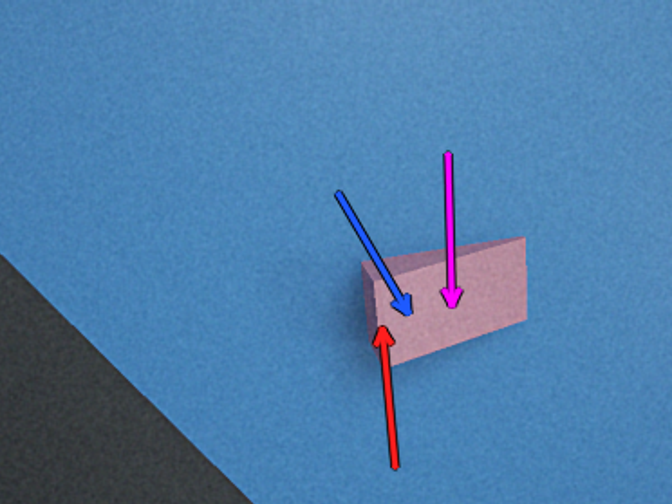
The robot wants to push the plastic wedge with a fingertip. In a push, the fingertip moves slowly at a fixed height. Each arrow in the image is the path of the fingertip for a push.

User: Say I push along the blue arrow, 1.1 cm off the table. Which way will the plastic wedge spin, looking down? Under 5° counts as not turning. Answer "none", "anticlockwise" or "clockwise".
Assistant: anticlockwise
